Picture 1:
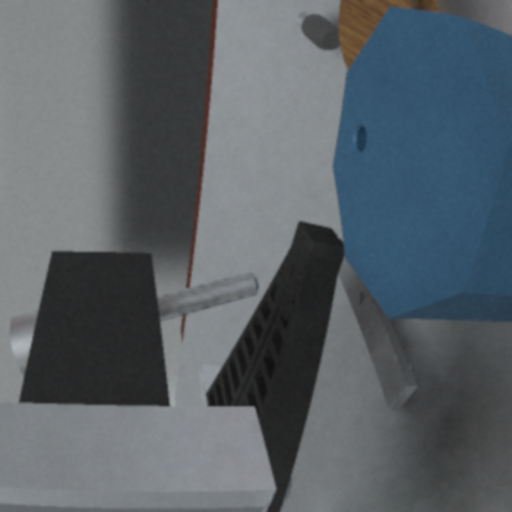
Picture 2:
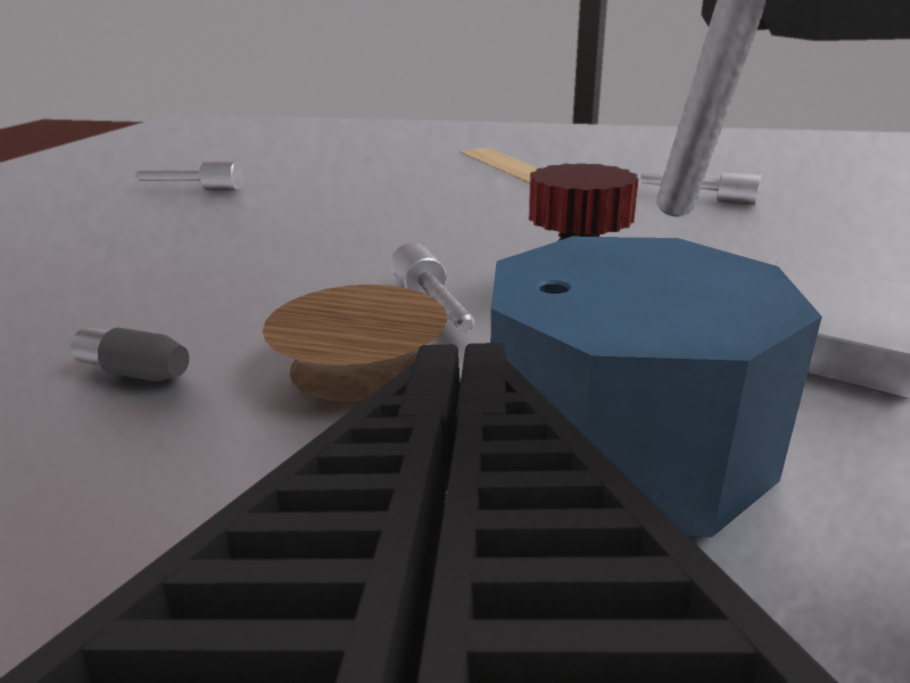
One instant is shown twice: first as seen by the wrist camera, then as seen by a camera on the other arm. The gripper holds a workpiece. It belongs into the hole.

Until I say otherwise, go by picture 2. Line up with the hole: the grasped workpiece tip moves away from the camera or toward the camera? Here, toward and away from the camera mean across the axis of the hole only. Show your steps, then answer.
Picture 2: tip at [672, 210], hole at [553, 286]
Picture 1: tip at [256, 282], hole at [359, 138]
Let g be the gap along the axis, d the offset away from picture 2's camera, and s the offset to the right in picture 2
s ≈ 21.5 mm
In picture 2 it looks 13.6 mm out along the axis: 0.92 g + 0.39 d - 0.03 s = 13.6
In picture 1 it looks 38.4 mm across the axis (down is positive): -0.94 d + 0.34 s = 38.4
Solving: g = 29.5 mm, d = -33.1 mm
Final answer: away

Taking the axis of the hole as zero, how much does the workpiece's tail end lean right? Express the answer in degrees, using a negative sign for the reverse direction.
+8

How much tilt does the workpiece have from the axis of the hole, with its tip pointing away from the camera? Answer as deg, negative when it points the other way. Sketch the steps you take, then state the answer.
If it were straight, the workpiece would be seen about 74° from end-on
It's seen about 61° from end-on
Its tail end leans 74 - 61 = 13° toward the camera, so its tip points away from the camera
Final answer: +13
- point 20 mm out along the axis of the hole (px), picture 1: [291, 130]
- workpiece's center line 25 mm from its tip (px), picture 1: [161, 308]
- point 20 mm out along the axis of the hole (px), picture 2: [558, 203]
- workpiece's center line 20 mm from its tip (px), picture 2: [711, 93]
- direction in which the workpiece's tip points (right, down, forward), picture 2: [-0.07, 0.73, 0.68]
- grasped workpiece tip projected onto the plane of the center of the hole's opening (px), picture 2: [652, 362]
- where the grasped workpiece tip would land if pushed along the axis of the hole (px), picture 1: [358, 285]
